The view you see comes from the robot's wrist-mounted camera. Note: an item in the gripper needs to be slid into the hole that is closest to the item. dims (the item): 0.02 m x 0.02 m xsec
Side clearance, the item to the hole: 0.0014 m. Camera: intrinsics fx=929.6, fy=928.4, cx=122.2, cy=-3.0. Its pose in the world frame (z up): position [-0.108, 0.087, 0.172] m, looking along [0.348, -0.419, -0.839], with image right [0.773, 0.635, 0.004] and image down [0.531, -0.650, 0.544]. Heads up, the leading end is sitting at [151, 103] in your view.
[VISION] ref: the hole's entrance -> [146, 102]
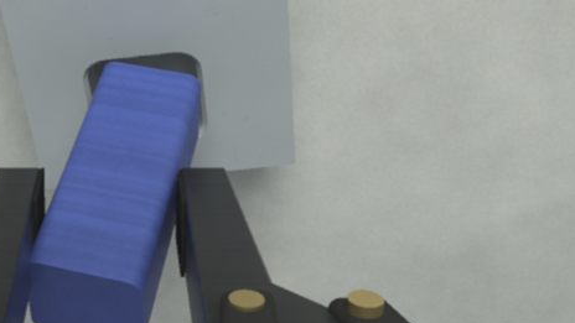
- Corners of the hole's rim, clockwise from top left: [84, 65], [195, 53], [204, 137], [101, 148]
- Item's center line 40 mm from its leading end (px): [98, 264]
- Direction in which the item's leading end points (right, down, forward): [0.25, -0.62, 0.75]
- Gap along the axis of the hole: 4.9 mm
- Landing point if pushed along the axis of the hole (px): [151, 88]
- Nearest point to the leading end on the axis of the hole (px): [146, 117]
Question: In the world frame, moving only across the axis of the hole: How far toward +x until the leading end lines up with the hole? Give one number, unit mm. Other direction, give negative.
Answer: 1.7
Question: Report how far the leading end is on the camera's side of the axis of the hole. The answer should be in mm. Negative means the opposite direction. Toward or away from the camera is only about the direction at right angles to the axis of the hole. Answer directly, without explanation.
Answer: 3.7
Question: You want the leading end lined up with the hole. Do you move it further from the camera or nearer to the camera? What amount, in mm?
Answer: Further, 3.7 mm
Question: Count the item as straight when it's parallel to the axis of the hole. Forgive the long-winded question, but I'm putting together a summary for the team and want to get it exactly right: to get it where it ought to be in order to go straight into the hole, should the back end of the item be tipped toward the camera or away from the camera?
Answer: Toward
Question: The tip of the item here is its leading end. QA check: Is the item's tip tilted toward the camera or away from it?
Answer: The tip is tilted 6° toward the camera.
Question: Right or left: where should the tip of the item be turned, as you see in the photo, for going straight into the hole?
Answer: left
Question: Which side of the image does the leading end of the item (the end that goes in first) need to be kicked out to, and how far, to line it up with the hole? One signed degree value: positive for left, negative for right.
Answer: 15°
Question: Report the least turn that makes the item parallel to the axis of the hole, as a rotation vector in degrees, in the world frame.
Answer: [-15, 7, 0]
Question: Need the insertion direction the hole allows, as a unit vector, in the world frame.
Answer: [0.00, 0.00, -1.00]
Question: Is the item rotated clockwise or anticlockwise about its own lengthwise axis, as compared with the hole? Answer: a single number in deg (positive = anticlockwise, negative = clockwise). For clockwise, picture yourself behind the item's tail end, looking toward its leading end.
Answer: -8
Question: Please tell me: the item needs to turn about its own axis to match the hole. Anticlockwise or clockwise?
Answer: Anticlockwise
